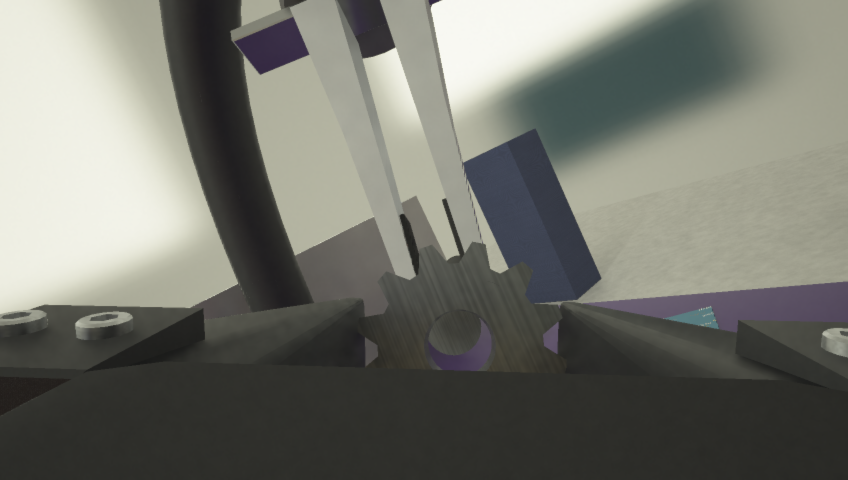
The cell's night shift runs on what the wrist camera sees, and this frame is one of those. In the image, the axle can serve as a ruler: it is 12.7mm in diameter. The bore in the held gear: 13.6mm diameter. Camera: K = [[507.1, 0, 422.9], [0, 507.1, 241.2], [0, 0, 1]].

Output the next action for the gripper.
Tilt the held gear's rear end 10° toward the bottom of the picture, pivoting on its leading end. Move the held gear 2 mm to the left and 2 mm toward the top of the picture. Then push it straight on.
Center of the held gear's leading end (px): [459, 342]
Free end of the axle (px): [453, 327]
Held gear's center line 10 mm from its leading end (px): [459, 344]
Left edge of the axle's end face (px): [425, 327]
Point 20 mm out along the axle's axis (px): [450, 348]
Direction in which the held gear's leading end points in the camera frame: [0.07, 0.15, 0.99]
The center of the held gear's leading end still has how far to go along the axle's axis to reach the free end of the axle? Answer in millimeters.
Unclear from nearly end-on: roughly 0 to 9 mm. A look from the side would help.
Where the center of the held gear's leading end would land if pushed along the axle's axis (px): [460, 337]
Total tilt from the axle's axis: 10°
